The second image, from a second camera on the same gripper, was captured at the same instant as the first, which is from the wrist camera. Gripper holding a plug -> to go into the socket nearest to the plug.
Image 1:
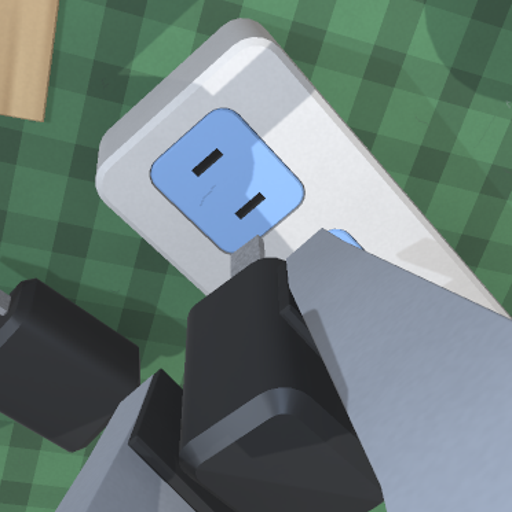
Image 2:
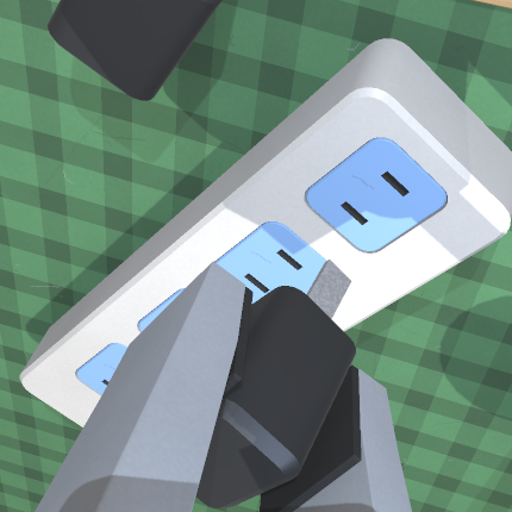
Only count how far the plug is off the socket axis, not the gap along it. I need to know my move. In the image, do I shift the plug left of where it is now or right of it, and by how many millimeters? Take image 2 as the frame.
Right of it, 5.3 mm
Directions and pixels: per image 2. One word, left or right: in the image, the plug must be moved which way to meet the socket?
right
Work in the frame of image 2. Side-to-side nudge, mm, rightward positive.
5.3 mm
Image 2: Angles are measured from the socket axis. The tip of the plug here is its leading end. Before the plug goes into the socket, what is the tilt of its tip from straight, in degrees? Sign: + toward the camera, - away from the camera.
-3°
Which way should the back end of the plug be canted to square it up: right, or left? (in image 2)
It should be canted right.
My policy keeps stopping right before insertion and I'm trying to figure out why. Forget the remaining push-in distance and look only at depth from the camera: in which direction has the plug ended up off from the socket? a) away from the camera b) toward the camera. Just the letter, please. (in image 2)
a
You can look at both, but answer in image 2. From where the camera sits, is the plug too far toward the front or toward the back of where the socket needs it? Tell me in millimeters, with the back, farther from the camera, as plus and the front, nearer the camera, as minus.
+7.2 mm
